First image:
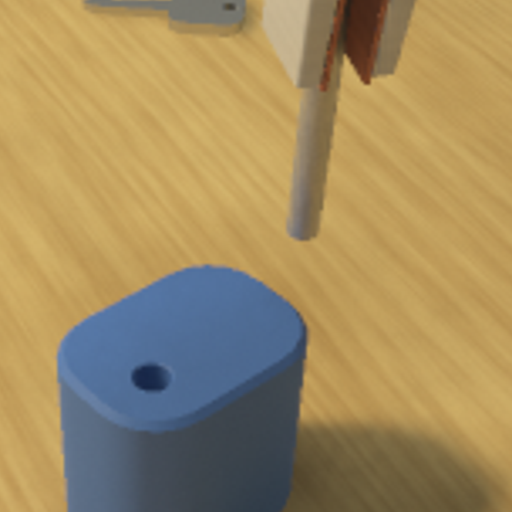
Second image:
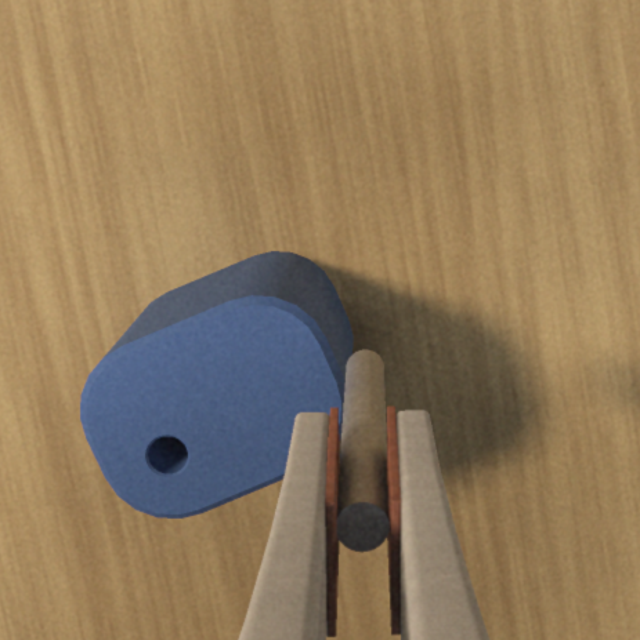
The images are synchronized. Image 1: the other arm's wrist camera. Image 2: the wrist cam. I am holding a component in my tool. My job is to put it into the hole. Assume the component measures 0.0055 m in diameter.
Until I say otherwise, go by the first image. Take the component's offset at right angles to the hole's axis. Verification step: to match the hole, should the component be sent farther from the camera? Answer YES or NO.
NO
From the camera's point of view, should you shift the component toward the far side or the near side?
The near side
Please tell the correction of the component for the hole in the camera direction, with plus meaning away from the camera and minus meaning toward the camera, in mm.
-26.6 mm
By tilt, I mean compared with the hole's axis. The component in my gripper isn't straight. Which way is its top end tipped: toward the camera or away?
Toward the camera.
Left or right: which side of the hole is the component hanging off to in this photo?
right
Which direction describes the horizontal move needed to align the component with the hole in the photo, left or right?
Left
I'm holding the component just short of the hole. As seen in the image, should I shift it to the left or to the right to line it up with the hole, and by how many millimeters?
To the left, 22.6 mm
